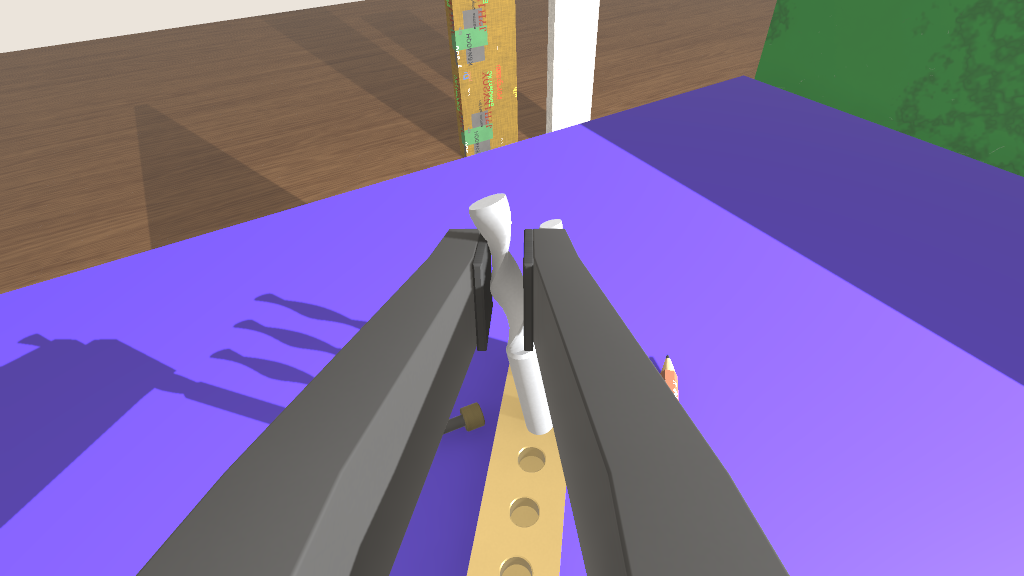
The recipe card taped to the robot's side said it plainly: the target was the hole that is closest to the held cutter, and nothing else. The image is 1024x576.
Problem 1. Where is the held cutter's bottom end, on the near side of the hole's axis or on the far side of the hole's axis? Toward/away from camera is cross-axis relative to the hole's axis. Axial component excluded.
near side

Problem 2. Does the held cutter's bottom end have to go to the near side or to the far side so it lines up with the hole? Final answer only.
far side

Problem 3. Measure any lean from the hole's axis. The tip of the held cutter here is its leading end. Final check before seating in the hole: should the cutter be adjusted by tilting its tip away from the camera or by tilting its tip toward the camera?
It should be adjusted by tilting its tip 2° away from the camera.

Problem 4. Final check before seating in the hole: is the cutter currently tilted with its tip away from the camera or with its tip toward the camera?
It is tilted with its tip 2° toward the camera.

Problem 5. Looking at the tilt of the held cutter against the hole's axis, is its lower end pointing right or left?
right

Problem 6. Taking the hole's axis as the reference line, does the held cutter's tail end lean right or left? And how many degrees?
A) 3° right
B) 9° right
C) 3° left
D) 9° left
D

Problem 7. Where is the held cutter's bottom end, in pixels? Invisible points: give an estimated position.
(540, 424)

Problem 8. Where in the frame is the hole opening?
(531, 458)

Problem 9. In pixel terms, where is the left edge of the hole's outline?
(517, 458)

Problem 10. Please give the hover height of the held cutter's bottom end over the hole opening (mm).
26 mm

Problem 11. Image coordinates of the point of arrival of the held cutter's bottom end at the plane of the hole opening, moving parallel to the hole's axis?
(539, 463)

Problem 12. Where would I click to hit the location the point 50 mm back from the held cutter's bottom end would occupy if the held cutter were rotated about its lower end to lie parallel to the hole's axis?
(542, 323)

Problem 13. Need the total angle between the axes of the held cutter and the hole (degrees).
9°
